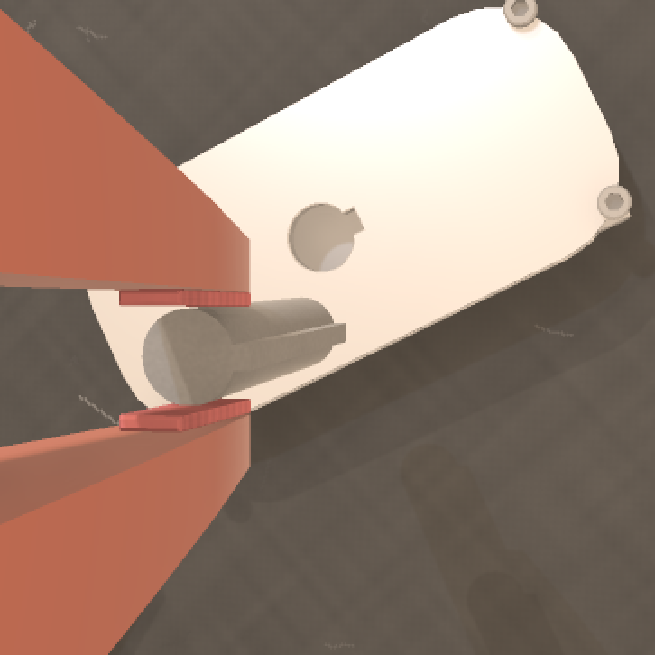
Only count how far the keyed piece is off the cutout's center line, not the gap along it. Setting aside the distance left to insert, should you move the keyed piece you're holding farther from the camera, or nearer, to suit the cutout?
Farther
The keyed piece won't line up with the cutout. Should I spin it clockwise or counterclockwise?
Spin it 25° counterclockwise.
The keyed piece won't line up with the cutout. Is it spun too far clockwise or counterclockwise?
It's spun 25° too far clockwise.
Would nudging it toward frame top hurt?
No
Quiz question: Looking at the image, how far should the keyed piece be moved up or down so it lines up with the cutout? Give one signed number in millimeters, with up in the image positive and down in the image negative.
+18 mm
